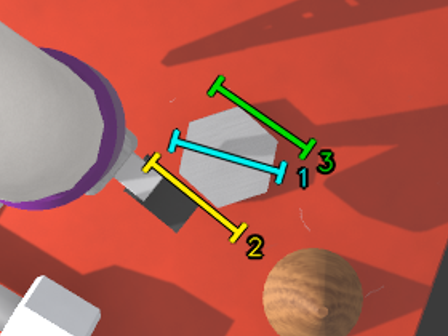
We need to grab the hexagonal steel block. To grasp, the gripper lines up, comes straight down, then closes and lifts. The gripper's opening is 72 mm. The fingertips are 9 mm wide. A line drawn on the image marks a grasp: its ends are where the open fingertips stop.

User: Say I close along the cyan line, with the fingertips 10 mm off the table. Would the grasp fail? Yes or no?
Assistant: No
